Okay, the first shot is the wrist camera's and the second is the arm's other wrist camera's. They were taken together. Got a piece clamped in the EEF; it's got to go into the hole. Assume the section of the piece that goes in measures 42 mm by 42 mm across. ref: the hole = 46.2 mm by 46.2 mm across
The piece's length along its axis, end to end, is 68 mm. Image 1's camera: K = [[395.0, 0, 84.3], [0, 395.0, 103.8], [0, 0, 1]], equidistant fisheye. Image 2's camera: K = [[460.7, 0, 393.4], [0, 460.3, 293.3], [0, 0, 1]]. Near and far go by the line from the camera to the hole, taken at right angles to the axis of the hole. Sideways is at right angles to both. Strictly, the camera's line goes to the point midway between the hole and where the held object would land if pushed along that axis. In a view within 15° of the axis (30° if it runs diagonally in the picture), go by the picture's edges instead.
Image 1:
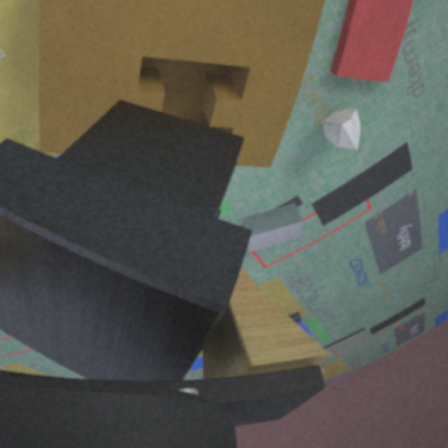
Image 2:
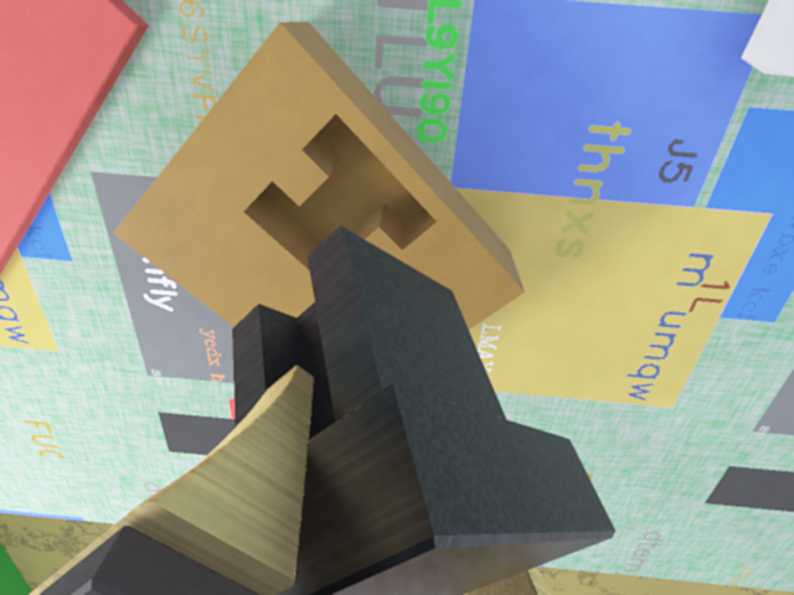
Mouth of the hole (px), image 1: (187, 110)
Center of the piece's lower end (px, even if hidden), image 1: (171, 168)
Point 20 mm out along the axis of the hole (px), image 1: (195, 137)
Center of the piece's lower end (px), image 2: (346, 305)
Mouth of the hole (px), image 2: (339, 216)
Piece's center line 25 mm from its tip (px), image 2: (364, 386)
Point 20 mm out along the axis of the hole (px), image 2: (328, 241)
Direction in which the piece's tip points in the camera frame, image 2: [-0.24, -0.75, 0.61]
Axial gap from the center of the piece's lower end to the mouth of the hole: 4.03 cm
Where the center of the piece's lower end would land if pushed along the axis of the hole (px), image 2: (364, 242)
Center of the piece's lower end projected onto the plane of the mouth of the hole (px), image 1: (160, 107)
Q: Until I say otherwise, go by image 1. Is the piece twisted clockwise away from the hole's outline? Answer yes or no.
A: No
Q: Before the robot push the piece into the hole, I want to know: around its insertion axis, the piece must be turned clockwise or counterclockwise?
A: Clockwise
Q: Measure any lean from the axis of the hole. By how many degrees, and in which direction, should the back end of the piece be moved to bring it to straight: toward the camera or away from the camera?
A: 11°, away from the camera
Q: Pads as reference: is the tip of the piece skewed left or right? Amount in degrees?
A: Right, 26 deg
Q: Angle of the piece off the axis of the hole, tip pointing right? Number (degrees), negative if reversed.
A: +24
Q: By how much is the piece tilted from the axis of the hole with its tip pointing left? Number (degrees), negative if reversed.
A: -24
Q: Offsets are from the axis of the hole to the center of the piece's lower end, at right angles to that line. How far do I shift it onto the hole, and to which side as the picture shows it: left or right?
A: 11.2 mm to the right
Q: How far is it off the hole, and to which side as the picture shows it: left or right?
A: 11.2 mm to the left
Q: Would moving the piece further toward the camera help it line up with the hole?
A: No
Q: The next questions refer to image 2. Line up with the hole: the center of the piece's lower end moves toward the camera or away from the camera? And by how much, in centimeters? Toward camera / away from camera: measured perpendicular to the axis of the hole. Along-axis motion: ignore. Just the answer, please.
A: Toward, 0.58 cm
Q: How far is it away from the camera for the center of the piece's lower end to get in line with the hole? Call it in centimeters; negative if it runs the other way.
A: -0.58
